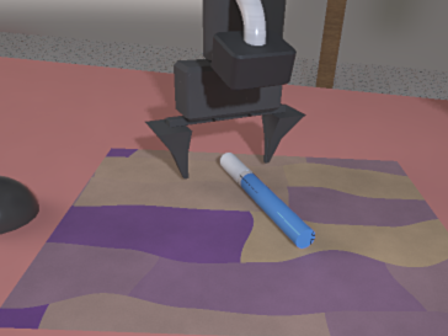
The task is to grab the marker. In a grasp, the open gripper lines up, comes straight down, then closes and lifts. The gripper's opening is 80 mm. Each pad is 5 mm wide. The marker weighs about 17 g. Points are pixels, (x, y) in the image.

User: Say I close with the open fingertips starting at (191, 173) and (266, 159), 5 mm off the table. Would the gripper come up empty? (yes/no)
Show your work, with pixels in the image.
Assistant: Way in: clear.
The fingers overlap it by 11 mm from their tips.
Width at the pads: 16 mm
Once gripped, the pads press on it head-on.
Weight: about 17 g
Center of mass: (260, 193), 62 mm horizontally from the middle of where it's gripped
The pads can hold that.
Answer: no
